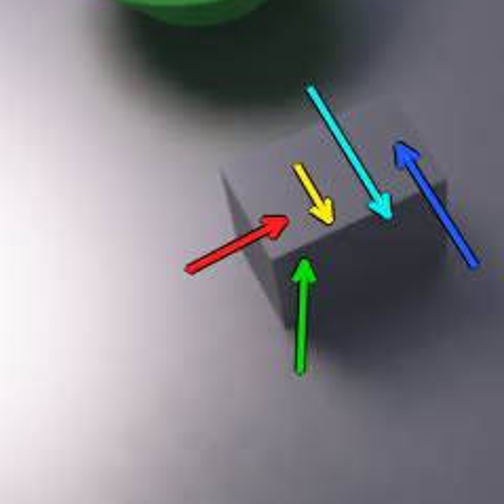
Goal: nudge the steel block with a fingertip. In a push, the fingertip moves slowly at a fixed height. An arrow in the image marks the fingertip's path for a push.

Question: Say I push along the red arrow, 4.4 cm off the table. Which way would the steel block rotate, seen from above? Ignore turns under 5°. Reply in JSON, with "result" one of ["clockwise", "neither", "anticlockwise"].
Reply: {"result": "neither"}
